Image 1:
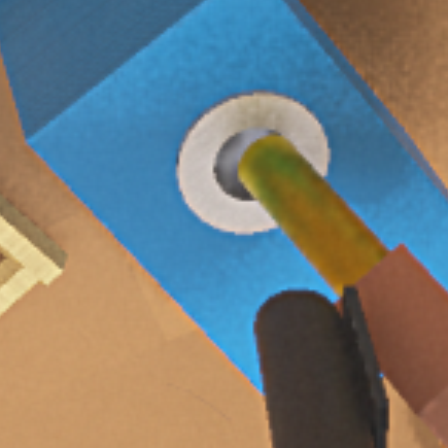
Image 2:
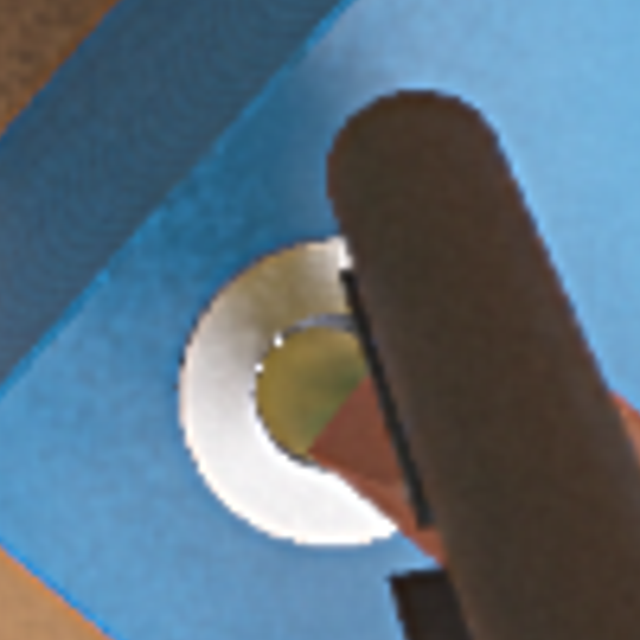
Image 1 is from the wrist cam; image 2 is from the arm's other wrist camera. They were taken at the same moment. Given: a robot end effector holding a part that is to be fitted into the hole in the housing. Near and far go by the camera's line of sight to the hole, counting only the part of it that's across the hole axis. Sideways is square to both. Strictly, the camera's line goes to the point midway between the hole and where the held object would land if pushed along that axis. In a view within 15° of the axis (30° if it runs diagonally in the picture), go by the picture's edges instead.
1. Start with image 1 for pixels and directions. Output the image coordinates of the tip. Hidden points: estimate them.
(265, 161)
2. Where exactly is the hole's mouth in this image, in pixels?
(253, 164)
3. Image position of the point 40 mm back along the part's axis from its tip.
(421, 339)
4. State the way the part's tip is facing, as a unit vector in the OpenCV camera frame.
[-0.37, -0.41, 0.84]
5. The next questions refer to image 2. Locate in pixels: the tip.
(318, 391)
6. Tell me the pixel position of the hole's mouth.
(336, 393)
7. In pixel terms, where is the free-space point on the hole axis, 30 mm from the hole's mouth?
(431, 554)
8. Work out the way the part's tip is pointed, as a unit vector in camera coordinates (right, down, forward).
[-0.08, 0.12, 0.99]
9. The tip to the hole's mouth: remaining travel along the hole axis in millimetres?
1.9 mm
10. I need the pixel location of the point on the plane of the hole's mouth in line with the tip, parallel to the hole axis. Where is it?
(312, 382)
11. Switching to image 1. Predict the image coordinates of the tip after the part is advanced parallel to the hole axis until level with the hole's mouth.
(261, 154)
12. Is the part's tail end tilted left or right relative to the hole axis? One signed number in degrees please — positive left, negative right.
-9
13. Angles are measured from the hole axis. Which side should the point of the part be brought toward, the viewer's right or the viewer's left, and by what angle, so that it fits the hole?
The viewer's right, 9°
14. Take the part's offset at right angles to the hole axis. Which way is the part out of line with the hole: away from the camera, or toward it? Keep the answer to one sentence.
It is out of line toward the camera.
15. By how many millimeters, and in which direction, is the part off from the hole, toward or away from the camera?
0.8 mm toward the camera
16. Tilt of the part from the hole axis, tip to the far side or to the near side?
Near side
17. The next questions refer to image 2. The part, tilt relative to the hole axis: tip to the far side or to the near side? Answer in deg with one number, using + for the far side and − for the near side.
10
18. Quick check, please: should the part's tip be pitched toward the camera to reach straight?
Yes
